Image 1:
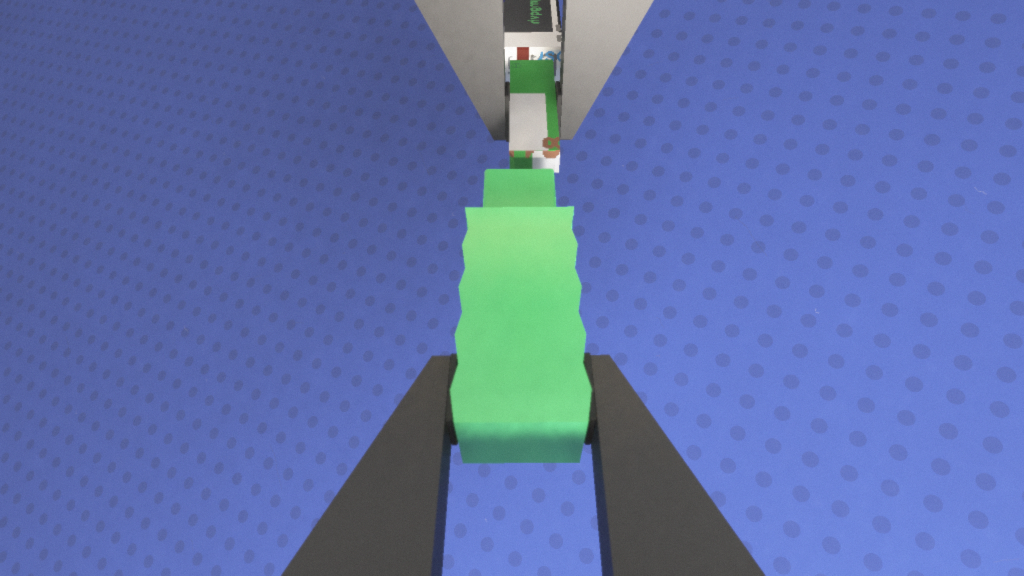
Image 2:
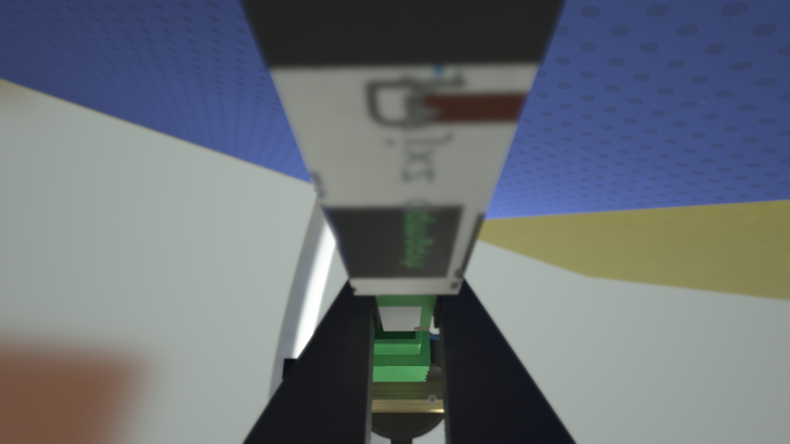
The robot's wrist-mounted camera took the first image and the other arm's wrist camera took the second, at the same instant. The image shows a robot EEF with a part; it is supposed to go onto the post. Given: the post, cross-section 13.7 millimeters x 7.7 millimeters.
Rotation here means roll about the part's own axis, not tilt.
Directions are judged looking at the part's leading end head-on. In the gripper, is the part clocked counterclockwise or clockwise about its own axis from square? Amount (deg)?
0°
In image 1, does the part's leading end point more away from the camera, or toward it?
Away
